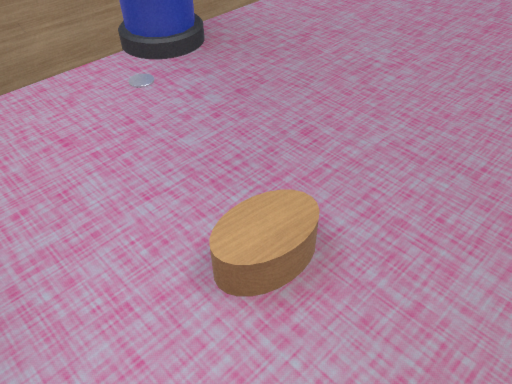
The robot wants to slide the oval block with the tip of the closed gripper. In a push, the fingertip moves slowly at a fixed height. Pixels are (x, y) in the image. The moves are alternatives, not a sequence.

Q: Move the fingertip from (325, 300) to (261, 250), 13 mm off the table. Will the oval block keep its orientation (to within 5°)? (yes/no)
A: no

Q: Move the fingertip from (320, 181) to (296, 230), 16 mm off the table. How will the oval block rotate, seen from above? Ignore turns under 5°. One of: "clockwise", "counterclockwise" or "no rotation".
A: clockwise

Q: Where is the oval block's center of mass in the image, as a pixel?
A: (266, 240)

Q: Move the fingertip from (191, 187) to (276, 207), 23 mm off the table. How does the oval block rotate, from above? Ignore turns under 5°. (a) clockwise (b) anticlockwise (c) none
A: a

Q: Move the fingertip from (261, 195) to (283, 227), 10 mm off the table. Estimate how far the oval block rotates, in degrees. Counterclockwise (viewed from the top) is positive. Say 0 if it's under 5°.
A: -26

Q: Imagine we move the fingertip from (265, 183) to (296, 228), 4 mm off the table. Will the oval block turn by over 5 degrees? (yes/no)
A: yes

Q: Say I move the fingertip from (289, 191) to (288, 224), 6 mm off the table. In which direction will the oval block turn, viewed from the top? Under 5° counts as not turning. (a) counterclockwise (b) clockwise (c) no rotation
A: b
